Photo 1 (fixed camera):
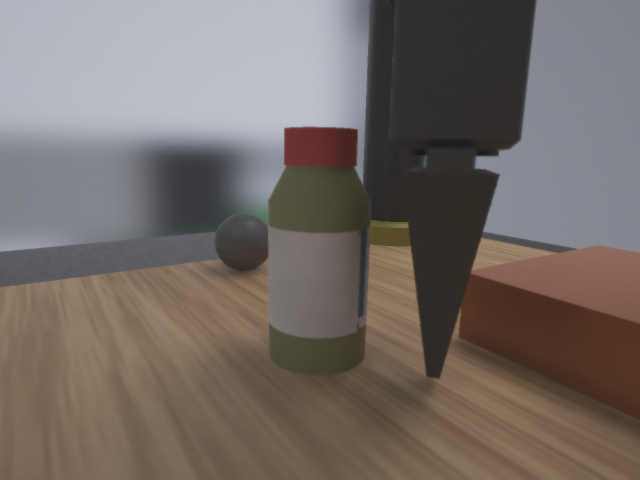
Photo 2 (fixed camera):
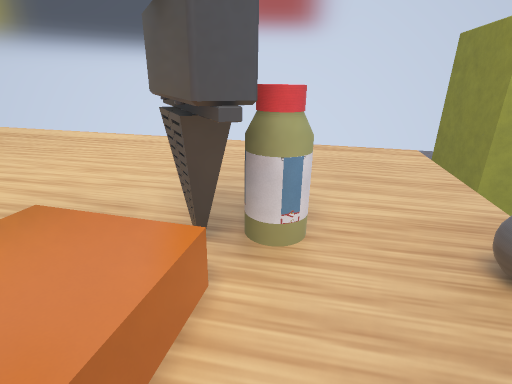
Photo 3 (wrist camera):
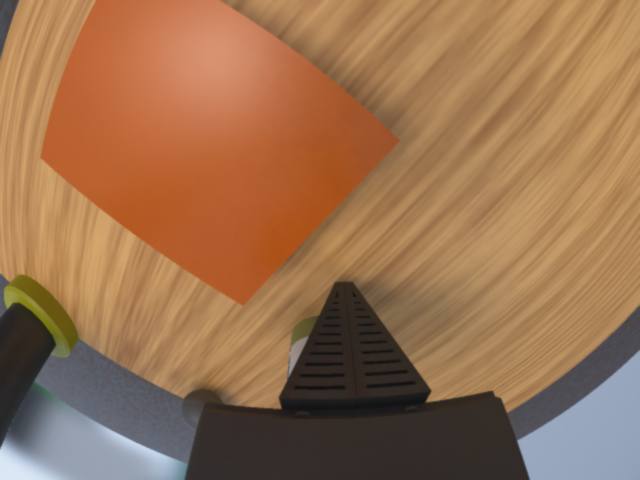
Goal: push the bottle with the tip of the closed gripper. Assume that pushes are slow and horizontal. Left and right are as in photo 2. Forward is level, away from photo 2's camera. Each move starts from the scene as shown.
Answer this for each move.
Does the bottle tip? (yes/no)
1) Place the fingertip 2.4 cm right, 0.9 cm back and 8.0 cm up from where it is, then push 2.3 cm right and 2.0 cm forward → yes
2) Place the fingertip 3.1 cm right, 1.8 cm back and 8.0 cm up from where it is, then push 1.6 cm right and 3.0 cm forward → yes
